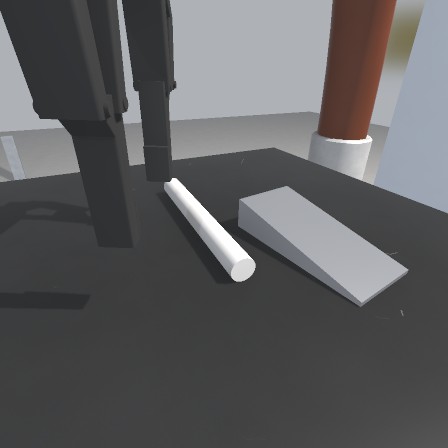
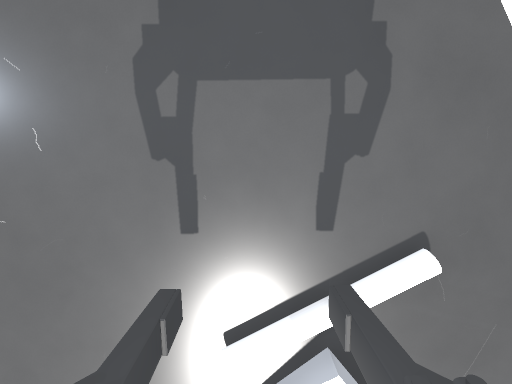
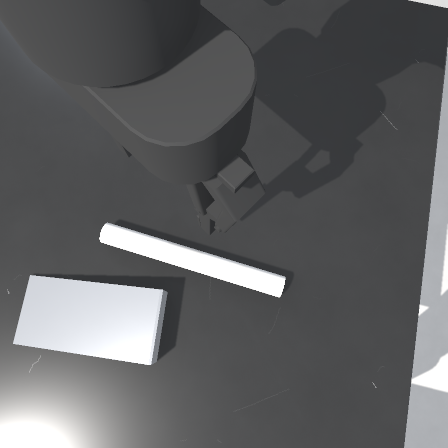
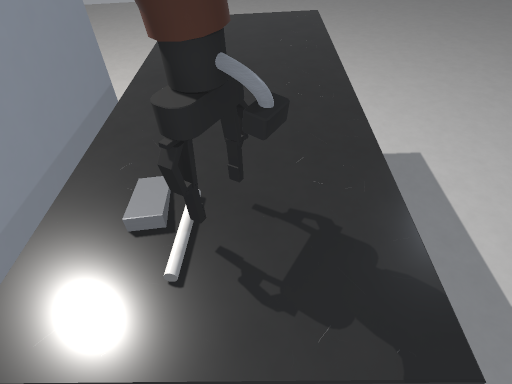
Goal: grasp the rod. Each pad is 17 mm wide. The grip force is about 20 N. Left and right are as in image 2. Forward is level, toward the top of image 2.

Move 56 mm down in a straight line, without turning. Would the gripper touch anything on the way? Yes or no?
Yes
